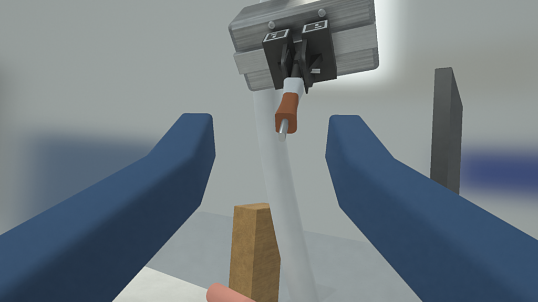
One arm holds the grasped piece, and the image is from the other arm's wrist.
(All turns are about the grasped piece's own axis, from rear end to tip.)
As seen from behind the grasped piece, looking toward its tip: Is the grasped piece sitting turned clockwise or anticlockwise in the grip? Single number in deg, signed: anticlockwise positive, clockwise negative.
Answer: 12
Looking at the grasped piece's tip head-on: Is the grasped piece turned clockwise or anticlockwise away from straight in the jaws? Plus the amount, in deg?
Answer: 12 deg clockwise
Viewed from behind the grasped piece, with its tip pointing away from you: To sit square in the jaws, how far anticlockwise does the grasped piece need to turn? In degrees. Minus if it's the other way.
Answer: -12
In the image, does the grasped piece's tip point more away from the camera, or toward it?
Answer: toward
